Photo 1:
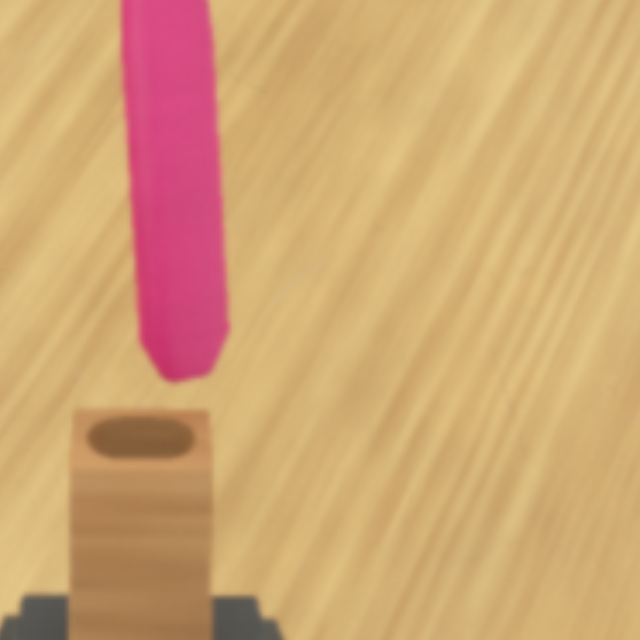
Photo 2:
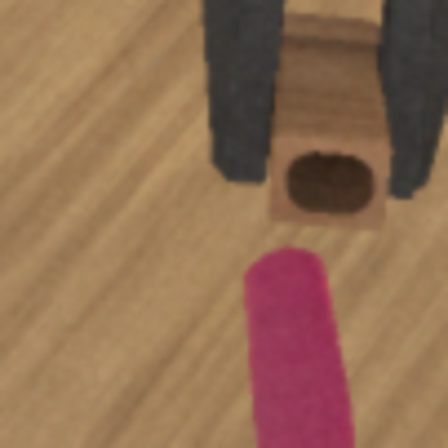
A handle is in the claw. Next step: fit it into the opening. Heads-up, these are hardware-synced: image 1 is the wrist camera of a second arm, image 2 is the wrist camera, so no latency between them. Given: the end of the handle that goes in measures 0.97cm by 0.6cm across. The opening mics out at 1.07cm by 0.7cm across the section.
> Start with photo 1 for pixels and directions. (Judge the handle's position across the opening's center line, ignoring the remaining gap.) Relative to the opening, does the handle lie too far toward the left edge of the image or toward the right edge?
It lies too far toward the right edge.

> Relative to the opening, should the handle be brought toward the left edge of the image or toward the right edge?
It should be brought toward the left edge.

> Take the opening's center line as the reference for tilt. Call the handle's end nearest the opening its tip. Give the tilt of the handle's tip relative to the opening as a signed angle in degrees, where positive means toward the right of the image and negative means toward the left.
+4°

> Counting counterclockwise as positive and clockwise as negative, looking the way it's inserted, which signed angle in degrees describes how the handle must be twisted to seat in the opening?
-18°

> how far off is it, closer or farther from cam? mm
farther, 9 mm
